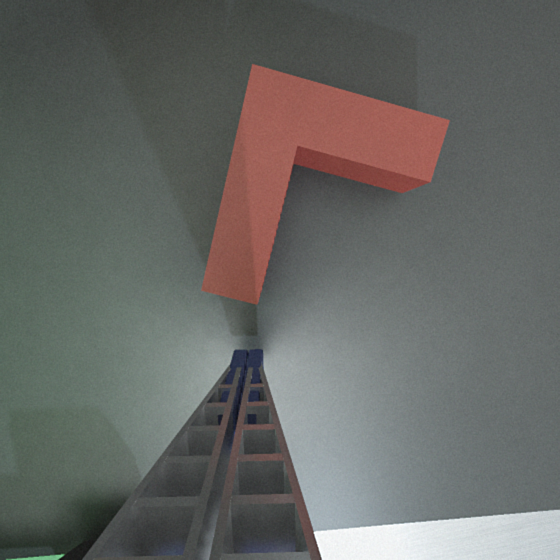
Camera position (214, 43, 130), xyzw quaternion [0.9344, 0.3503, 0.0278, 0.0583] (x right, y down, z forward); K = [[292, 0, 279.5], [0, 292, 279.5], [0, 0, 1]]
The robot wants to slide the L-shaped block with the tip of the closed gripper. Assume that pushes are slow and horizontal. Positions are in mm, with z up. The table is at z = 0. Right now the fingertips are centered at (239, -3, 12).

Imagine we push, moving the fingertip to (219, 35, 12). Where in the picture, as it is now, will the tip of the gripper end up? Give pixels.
(273, 264)

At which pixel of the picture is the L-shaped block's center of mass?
(297, 176)

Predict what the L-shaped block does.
It slides along with almost no turn.

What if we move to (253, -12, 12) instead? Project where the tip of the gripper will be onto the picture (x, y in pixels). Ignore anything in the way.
(260, 398)

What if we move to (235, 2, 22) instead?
(247, 357)
